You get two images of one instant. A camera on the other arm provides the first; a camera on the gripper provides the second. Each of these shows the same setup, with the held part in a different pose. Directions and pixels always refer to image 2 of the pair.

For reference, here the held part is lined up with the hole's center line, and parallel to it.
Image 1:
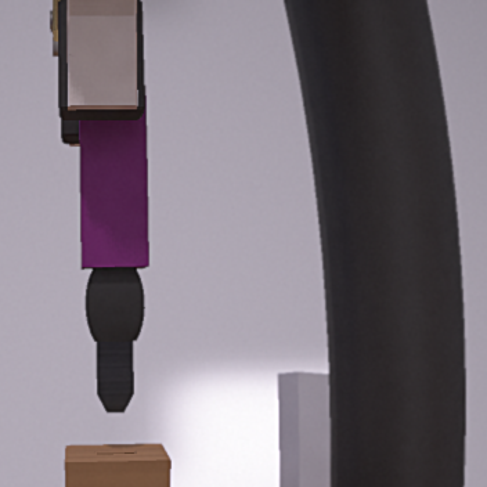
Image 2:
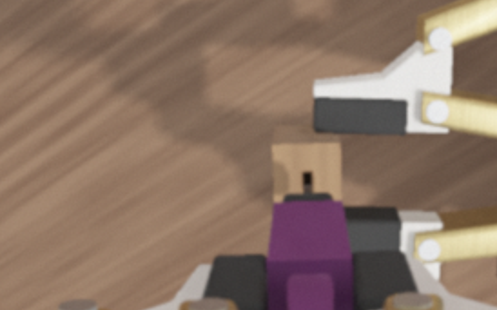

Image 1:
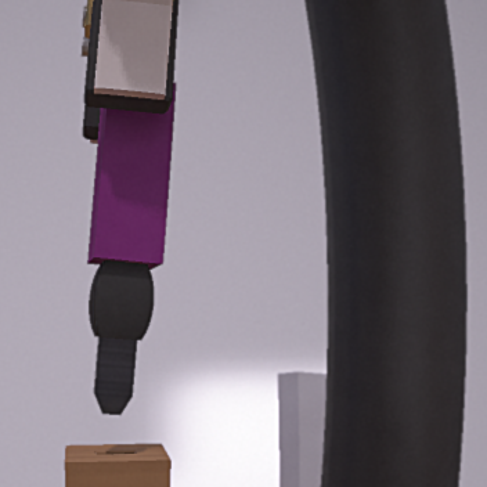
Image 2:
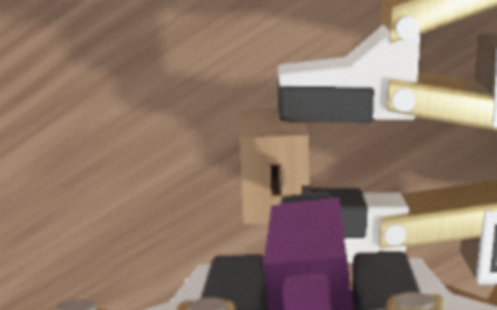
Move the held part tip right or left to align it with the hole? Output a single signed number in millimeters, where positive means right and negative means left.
-5.6

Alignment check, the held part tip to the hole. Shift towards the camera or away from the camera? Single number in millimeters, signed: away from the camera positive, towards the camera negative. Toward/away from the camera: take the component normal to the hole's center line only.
-1.7

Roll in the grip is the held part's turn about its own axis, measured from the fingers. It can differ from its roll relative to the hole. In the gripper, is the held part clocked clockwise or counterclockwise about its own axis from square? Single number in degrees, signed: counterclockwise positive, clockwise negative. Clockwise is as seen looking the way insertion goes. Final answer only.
5

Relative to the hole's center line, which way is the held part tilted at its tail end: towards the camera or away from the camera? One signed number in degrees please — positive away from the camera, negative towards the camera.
-6

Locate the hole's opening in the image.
[275, 180]

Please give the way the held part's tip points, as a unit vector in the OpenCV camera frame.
[0.02, -0.18, 0.98]
